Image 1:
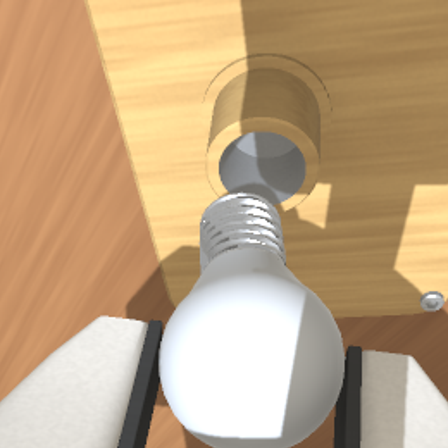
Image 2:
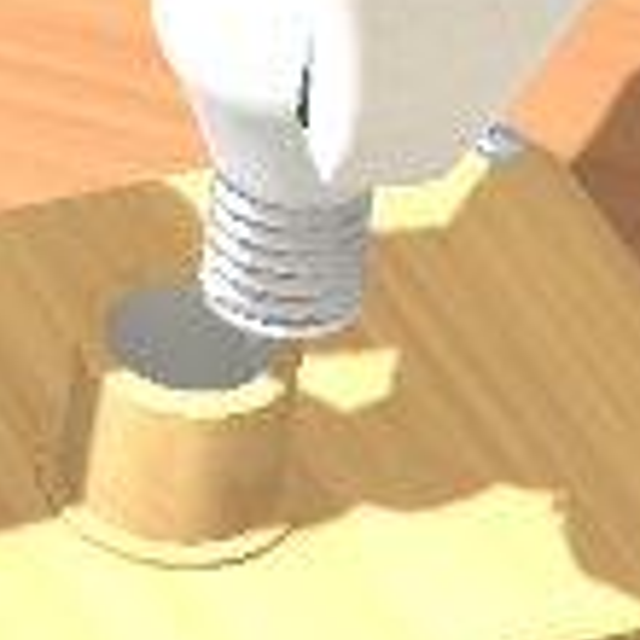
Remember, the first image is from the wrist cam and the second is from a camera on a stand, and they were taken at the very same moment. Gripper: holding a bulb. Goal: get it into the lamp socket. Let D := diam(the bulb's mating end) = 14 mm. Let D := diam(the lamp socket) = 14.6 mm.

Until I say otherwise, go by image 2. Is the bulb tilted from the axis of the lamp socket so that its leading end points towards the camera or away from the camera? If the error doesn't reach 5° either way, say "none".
Towards
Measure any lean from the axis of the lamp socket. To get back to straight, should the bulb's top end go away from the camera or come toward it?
Toward
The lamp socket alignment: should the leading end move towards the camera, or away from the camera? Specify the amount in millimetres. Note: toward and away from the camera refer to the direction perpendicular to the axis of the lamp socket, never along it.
0.6 mm away
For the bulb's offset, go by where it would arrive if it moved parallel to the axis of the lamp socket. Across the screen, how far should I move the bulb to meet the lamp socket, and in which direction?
6.9 mm to the left
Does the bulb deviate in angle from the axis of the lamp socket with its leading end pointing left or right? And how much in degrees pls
2° right
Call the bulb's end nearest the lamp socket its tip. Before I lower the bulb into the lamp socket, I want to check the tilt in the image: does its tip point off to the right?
Yes
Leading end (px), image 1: x=239, y=223
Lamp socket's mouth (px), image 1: x=262, y=170
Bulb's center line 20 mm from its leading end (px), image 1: x=246, y=310
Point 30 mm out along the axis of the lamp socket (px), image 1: x=252, y=298
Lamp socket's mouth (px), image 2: x=190, y=335
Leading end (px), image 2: x=279, y=296
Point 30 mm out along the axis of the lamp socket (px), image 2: x=230, y=58
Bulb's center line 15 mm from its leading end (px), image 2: x=296, y=144
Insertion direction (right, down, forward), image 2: [-0.04, 0.84, 0.54]
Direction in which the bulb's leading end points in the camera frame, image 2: [-0.03, 0.90, 0.44]
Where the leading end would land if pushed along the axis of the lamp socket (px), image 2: x=270, y=354
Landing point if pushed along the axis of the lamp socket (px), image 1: x=242, y=199
